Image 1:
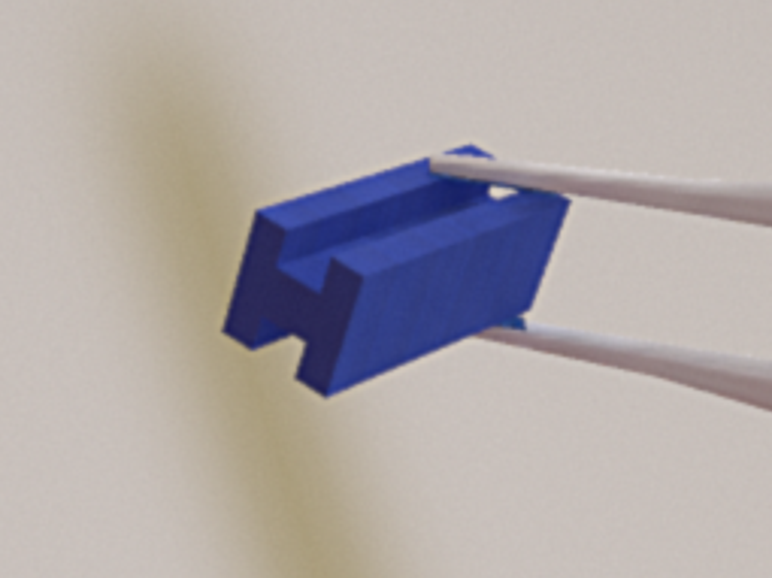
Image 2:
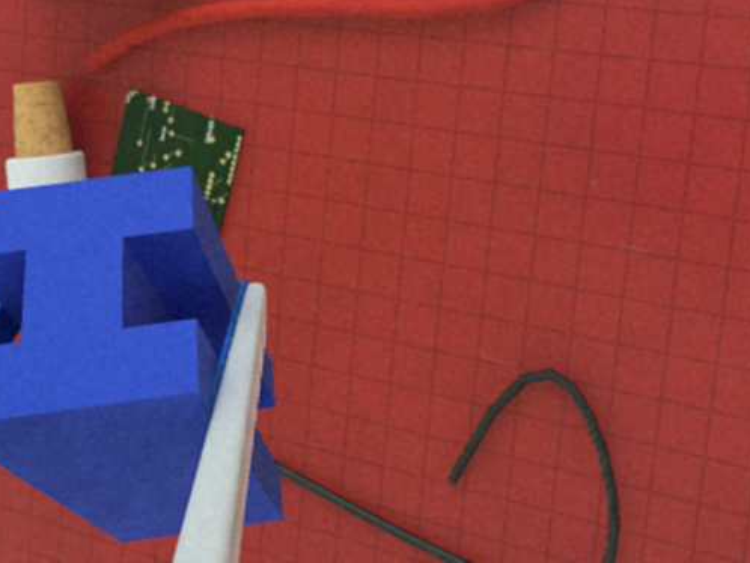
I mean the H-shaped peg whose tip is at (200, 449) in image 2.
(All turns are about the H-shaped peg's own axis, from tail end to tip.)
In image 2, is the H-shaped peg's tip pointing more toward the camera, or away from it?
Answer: away
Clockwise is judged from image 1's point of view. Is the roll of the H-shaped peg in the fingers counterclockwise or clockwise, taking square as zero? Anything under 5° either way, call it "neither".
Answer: clockwise
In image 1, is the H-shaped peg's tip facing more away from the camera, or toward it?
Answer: toward
